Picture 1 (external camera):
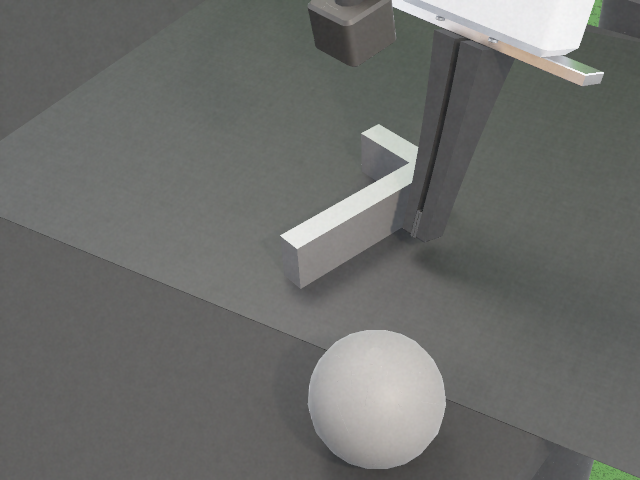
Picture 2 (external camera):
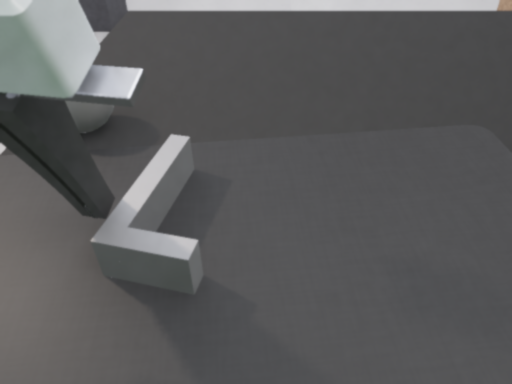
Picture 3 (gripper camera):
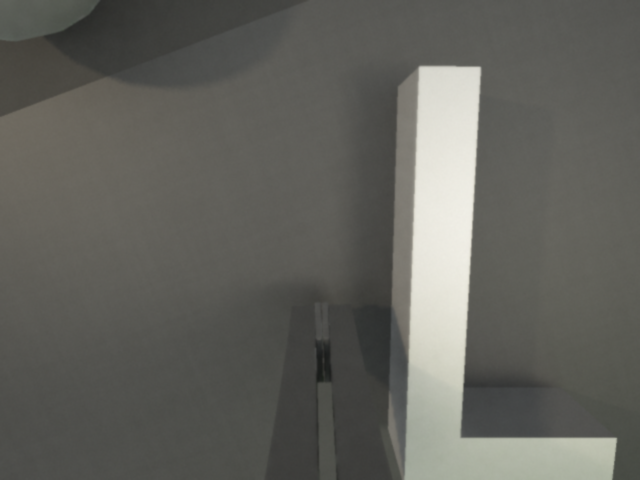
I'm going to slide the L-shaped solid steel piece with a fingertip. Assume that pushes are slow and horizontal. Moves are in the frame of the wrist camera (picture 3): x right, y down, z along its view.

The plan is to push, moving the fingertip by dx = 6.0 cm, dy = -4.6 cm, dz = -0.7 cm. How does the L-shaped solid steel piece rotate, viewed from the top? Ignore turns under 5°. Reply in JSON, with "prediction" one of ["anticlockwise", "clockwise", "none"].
{"prediction": "clockwise"}

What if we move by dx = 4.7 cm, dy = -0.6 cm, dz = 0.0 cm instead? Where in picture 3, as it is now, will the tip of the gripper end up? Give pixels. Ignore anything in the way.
(478, 303)

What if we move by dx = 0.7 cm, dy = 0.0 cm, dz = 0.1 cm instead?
(345, 323)

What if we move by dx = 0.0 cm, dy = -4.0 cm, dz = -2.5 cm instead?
(322, 180)

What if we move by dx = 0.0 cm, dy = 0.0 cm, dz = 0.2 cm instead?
(322, 322)

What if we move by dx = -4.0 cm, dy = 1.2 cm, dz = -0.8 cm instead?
(181, 372)
